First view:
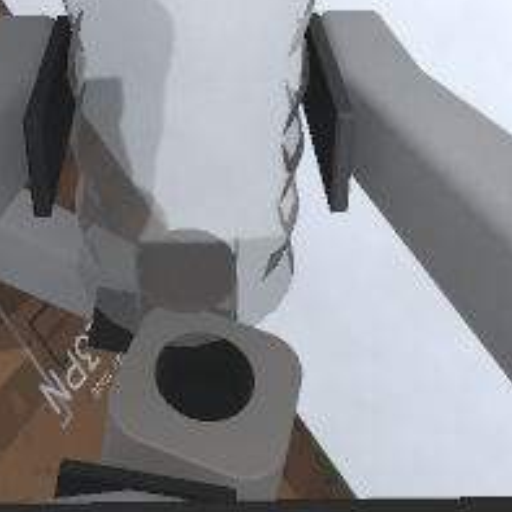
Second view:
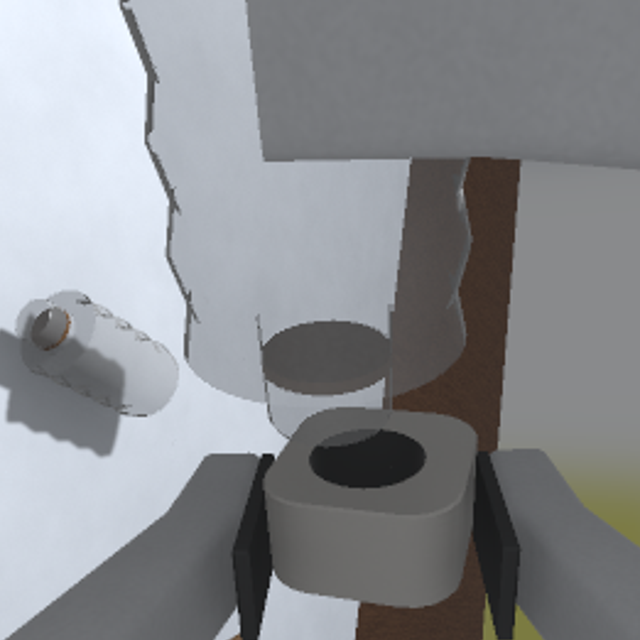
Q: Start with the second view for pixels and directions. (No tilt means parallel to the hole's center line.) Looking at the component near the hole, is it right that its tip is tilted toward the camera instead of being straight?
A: No

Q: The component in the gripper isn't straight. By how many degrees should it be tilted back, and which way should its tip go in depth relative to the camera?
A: 6°, tip toward the camera

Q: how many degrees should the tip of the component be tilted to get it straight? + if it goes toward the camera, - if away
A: +6°

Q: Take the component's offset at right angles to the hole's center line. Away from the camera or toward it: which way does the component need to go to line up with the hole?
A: away

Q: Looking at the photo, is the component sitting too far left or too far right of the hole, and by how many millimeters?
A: Too far left, 5.2 mm

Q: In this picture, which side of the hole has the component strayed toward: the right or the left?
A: It has strayed toward the left.

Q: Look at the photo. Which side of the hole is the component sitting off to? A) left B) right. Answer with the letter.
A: A
